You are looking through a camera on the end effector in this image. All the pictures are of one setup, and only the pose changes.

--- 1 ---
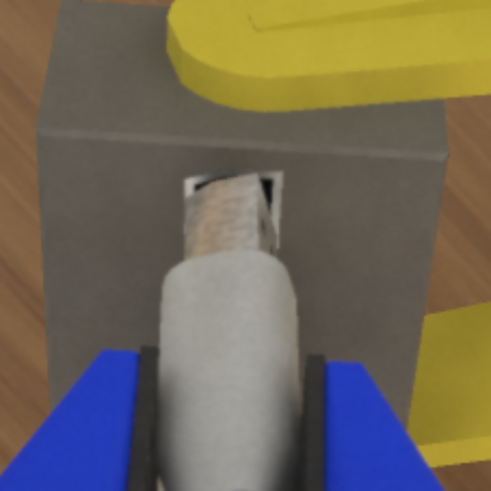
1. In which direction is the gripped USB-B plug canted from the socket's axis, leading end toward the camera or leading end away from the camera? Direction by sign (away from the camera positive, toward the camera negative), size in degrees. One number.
-0.6
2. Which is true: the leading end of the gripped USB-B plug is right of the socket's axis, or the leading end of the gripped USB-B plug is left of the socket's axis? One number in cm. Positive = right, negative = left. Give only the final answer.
-0.02
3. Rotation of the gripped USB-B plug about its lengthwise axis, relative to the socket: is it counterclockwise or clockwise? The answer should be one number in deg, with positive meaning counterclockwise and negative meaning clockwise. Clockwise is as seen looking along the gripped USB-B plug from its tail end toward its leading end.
16.6
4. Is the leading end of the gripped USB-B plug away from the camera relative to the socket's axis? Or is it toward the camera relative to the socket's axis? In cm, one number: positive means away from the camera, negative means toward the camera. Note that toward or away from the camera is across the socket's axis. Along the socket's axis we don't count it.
-0.27
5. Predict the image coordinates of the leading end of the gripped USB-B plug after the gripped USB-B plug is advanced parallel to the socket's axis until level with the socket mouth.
[231, 188]

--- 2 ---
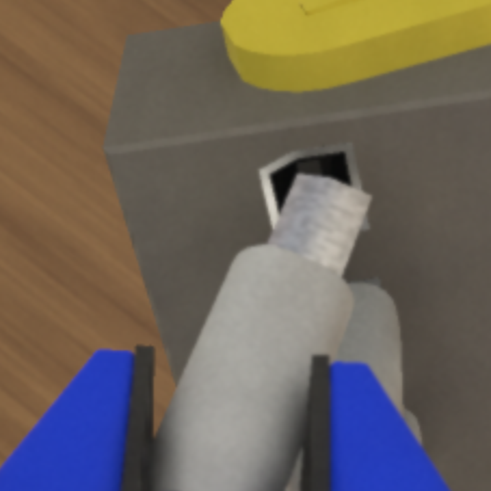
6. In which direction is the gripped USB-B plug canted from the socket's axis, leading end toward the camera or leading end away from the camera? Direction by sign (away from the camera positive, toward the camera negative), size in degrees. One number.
-9.1
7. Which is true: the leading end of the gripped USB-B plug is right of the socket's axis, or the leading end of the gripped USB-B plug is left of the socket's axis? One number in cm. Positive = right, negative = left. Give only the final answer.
0.11
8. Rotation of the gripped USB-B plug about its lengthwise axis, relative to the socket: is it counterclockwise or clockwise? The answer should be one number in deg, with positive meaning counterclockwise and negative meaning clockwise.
-29.5
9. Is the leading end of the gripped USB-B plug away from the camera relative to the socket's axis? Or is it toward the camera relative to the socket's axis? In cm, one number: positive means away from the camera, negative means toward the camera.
-0.06
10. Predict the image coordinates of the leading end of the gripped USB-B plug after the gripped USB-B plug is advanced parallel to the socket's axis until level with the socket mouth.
[325, 188]

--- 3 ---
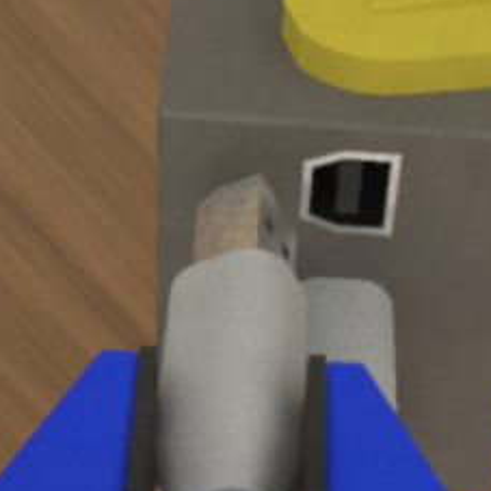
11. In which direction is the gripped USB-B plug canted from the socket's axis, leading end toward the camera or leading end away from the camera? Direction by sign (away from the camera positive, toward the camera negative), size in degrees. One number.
0.0
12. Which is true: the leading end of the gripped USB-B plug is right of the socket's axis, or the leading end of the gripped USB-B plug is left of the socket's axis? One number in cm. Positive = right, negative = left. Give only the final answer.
-1.02
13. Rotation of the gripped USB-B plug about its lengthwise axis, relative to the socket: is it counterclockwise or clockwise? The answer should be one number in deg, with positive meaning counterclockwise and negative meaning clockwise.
28.6
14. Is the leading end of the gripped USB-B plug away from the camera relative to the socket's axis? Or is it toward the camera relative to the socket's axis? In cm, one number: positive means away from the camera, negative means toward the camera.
-0.07
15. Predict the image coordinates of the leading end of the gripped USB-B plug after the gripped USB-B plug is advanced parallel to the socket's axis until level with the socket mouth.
[246, 184]

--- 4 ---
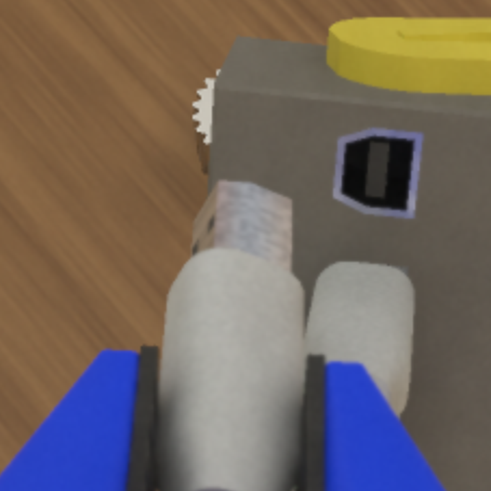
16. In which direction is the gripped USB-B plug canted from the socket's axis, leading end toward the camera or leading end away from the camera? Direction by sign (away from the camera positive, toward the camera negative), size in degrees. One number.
-18.6
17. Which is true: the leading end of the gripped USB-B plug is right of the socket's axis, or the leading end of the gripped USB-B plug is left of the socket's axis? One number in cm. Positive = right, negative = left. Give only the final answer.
-1.29
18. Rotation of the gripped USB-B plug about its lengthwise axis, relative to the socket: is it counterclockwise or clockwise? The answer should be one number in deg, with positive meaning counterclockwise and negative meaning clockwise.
-23.6
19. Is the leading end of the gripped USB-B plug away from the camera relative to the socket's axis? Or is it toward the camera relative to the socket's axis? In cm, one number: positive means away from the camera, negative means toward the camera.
-0.16
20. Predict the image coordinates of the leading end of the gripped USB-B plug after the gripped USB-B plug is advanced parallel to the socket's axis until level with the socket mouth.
[269, 130]

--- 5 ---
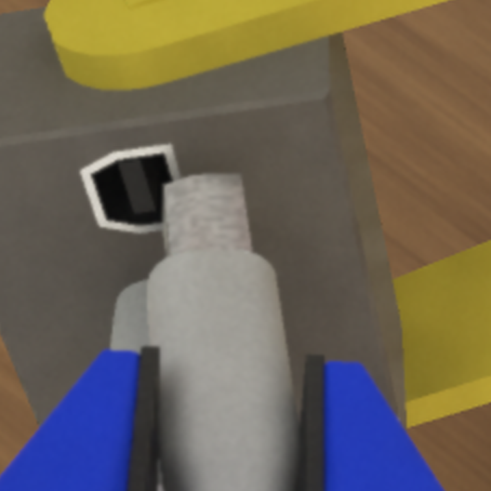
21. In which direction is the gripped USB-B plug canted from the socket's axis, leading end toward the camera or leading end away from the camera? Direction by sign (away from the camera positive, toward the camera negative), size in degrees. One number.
-1.4
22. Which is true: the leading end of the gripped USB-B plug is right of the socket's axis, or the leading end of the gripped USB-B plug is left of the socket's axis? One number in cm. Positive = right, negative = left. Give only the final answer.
0.64
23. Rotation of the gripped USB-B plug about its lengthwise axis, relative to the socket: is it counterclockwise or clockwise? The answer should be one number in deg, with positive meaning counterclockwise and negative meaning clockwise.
-14.5
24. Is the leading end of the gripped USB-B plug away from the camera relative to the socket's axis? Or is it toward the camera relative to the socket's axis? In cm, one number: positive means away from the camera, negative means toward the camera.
-0.21
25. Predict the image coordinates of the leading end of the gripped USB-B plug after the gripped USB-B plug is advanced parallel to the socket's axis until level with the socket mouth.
[203, 182]
